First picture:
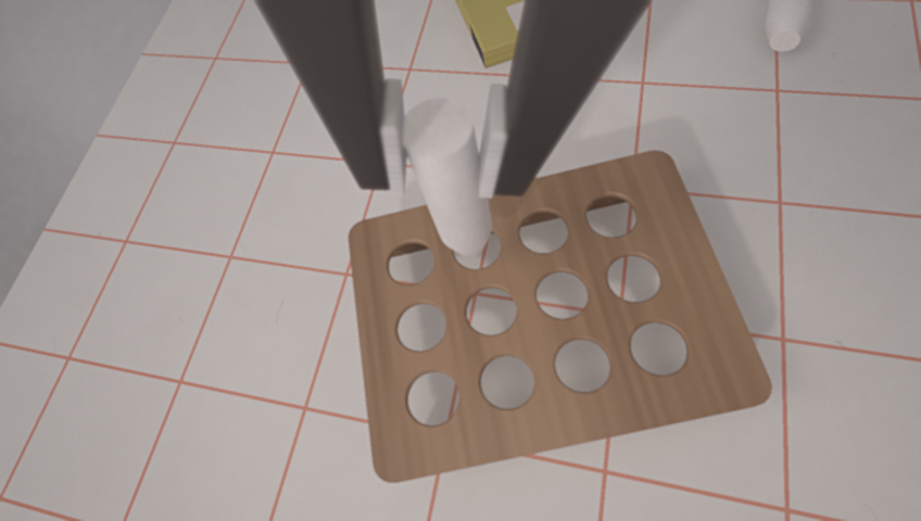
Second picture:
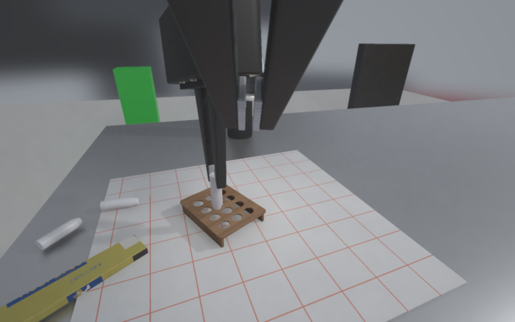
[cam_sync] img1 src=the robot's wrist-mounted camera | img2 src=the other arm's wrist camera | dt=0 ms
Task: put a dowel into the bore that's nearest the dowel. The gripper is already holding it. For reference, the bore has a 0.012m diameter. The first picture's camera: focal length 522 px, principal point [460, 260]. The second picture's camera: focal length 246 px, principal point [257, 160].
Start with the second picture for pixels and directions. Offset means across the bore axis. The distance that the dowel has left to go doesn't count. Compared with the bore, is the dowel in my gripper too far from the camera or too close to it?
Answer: It's too far from the camera.
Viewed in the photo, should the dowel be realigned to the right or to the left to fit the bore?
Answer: Left
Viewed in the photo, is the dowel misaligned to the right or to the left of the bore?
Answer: Right
